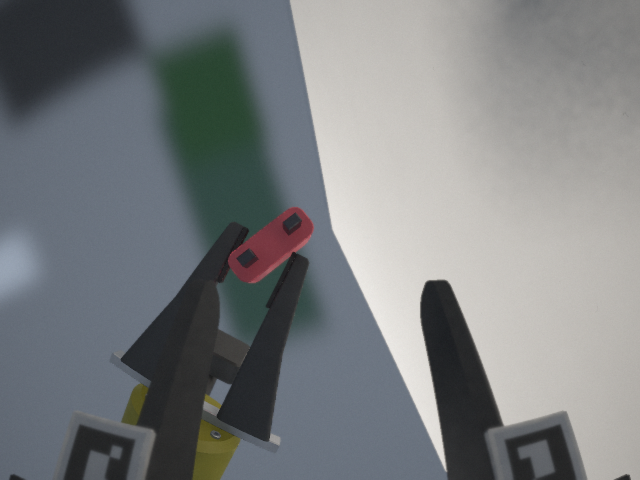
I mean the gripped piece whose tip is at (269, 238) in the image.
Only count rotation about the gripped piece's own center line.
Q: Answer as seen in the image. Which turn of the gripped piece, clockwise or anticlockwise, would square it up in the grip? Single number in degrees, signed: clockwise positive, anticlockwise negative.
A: -25

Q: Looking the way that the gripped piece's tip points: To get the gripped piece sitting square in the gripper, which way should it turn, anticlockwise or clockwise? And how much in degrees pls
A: Clockwise, 25°
